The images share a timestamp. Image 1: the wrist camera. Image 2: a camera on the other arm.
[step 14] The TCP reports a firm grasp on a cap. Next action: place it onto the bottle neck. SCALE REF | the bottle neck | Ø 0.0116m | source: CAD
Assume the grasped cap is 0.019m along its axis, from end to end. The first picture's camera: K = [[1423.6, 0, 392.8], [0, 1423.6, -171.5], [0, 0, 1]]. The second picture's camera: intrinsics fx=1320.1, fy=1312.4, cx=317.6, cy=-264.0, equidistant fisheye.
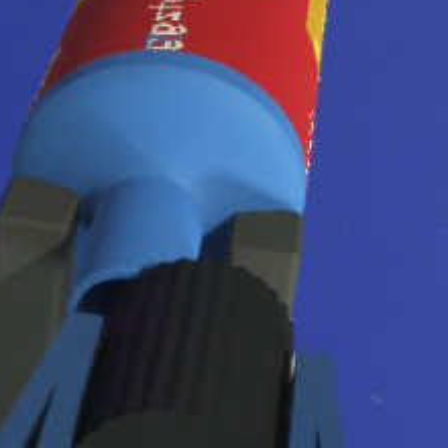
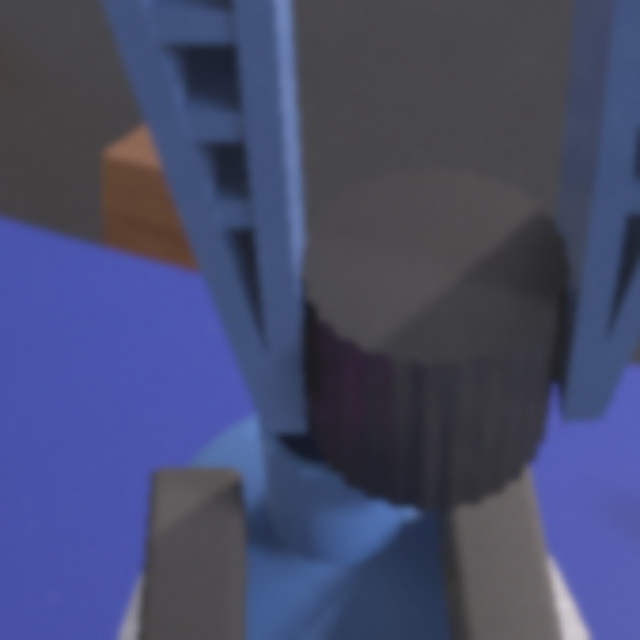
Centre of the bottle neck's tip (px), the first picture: [124, 317]
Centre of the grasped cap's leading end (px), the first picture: [200, 333]
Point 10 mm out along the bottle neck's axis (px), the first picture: [104, 394]
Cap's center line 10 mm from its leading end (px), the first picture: [185, 410]
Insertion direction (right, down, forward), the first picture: [0.01, -0.38, 0.93]
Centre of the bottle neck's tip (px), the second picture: [332, 416]
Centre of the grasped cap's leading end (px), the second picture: [429, 415]
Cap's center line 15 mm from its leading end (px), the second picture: [433, 296]
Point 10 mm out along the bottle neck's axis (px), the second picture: [327, 341]
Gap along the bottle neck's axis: 0.2 mm
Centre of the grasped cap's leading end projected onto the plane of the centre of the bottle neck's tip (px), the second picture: [429, 416]
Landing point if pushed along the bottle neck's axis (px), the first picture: [200, 332]
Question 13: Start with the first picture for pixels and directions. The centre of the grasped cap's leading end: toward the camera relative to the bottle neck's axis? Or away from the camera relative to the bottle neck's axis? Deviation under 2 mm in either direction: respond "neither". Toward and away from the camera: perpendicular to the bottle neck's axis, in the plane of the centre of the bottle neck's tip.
neither
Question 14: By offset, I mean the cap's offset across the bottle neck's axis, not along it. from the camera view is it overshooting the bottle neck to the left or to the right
to the right
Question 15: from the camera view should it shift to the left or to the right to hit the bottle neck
to the left
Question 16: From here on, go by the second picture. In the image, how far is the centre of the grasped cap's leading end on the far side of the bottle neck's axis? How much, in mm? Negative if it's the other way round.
-0.1
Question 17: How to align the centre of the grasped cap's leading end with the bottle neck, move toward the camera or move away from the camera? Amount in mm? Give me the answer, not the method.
Away, 0.1 mm
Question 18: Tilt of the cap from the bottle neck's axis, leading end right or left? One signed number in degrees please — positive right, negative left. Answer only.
0
